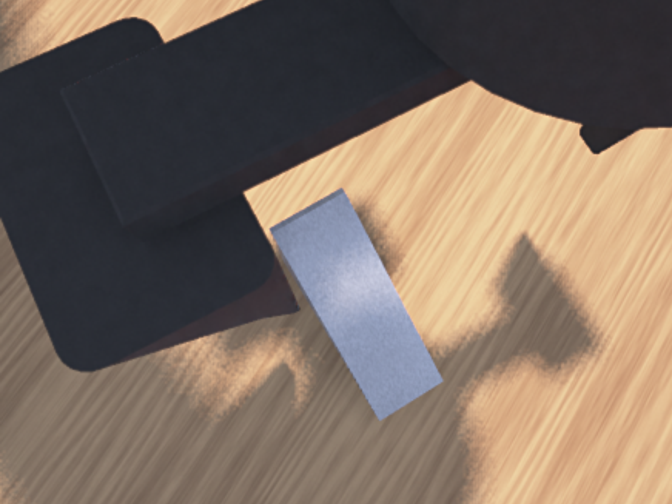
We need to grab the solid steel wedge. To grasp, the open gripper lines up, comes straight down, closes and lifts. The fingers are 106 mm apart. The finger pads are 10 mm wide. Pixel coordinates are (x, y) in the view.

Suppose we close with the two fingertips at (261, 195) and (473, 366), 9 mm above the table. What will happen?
It slips out as the fingers close.
